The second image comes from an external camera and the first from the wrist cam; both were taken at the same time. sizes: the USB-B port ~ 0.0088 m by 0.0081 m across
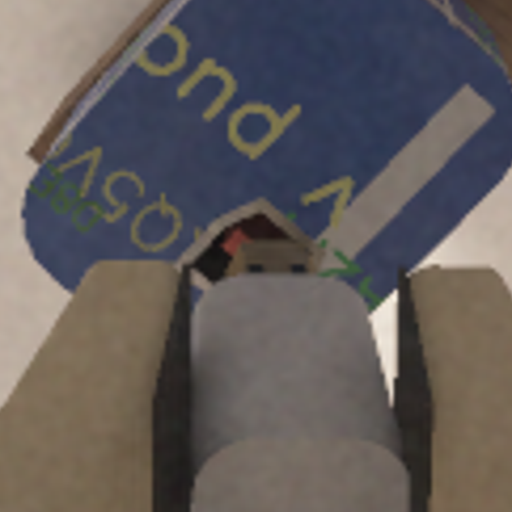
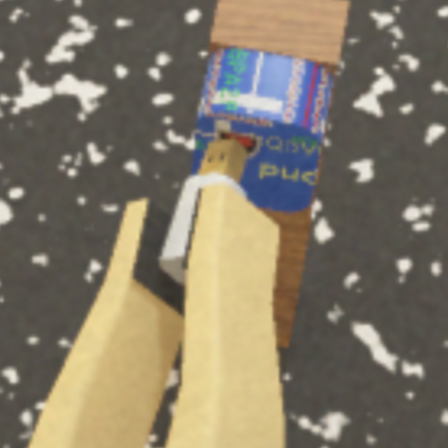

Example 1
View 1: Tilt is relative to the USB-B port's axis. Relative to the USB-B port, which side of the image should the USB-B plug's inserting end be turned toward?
Right

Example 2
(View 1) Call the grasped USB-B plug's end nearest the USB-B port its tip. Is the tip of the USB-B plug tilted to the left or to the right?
The tip is tilted to the left.

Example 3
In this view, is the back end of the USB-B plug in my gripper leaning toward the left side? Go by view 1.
No

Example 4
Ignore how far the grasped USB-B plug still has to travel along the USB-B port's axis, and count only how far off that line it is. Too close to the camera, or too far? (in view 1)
Too far.

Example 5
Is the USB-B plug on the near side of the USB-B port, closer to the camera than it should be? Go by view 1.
No

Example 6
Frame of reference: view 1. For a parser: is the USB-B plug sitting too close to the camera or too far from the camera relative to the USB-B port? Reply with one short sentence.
It is too far from the camera.

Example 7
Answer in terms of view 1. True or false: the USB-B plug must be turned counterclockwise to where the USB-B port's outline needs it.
False

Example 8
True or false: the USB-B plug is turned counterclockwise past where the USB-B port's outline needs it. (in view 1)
True

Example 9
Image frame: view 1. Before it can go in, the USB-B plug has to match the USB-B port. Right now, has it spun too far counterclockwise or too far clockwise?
counterclockwise

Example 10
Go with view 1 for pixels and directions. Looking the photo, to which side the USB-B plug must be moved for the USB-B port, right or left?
Left

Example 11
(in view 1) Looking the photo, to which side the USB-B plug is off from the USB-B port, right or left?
Right
